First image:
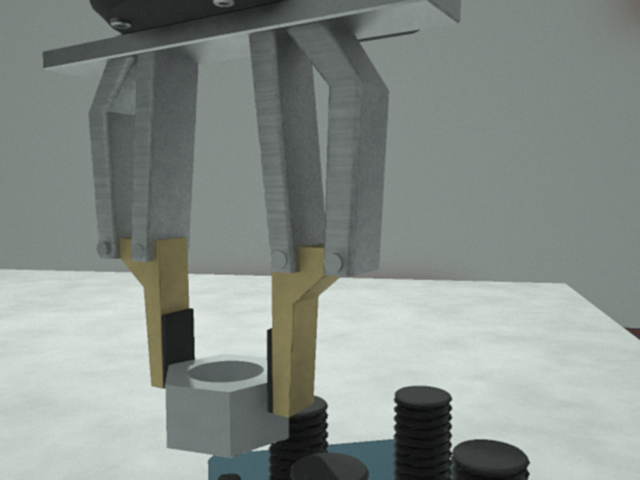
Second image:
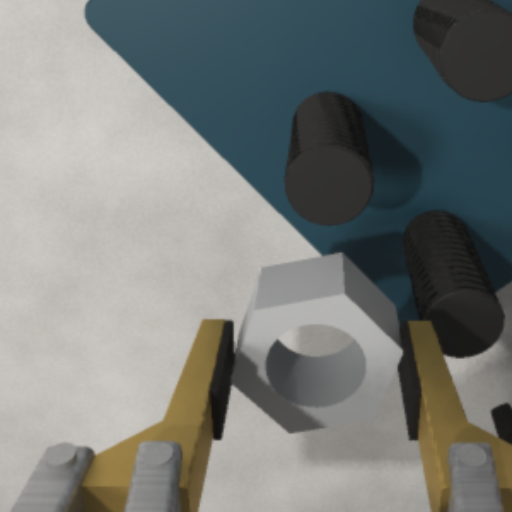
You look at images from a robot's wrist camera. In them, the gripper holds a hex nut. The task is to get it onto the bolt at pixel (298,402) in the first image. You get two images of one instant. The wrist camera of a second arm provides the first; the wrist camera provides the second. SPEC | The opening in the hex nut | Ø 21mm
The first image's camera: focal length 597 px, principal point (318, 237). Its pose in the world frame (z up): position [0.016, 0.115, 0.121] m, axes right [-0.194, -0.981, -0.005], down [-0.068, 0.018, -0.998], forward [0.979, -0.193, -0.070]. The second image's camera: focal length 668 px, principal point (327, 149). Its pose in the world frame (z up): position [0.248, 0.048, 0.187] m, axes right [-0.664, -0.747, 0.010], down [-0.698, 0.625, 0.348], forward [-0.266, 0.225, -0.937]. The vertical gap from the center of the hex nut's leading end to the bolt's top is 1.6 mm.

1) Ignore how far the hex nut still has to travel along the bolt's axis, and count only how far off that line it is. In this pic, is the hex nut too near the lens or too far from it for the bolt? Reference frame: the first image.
Too near

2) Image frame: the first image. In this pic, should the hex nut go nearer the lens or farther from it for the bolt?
Farther
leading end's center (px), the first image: (227, 430)
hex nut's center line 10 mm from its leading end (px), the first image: (226, 395)
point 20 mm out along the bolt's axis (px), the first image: (297, 342)
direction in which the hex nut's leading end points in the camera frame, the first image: [0.00, 1.00, 0.07]
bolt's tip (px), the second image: (329, 187)
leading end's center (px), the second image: (316, 318)
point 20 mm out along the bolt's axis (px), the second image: (330, 229)
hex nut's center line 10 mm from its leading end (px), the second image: (316, 345)
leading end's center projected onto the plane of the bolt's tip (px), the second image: (316, 315)
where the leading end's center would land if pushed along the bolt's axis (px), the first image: (227, 435)
